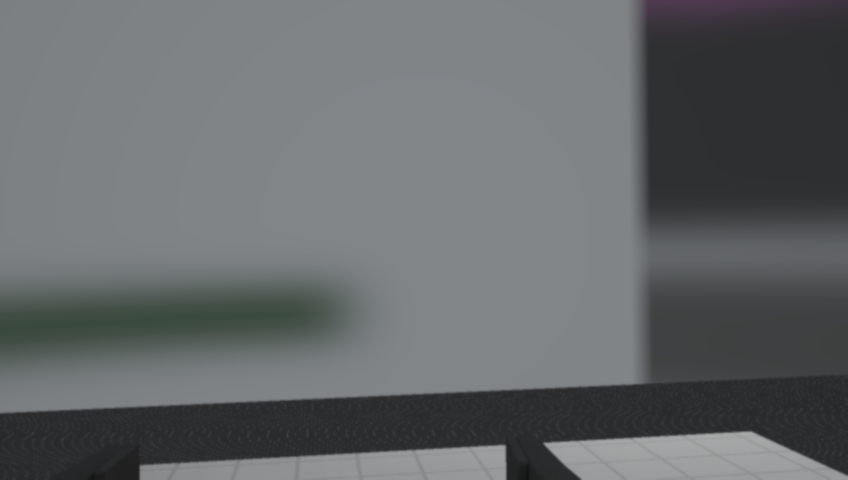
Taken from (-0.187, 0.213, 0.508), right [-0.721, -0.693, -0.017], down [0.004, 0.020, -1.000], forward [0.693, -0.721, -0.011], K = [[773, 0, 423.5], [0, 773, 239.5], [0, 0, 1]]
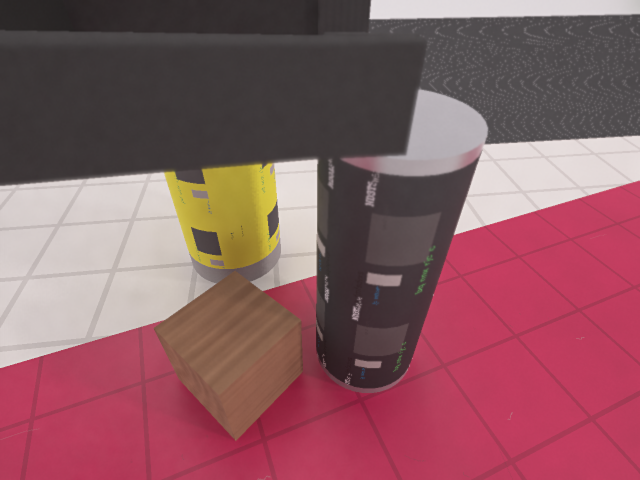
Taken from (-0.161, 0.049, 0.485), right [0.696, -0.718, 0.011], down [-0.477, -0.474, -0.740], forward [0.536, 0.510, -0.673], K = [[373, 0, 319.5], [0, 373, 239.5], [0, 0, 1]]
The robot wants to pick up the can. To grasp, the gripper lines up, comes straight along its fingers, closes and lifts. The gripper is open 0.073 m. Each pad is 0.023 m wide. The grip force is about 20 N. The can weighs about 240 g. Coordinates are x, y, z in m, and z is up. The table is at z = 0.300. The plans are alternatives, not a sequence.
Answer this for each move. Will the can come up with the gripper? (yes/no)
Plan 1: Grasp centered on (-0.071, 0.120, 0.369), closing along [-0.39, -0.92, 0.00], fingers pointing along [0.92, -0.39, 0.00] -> no
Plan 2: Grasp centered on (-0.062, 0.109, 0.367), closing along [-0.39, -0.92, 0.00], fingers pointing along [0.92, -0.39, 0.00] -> yes
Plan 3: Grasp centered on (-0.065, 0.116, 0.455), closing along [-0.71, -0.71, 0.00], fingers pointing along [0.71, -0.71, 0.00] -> no
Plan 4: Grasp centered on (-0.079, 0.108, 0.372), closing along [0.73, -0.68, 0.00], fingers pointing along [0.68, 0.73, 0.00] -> no
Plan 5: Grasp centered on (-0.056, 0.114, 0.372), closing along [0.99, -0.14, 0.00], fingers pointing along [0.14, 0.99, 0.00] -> yes
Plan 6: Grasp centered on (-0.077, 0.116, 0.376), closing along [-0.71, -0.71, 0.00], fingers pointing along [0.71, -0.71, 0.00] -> no
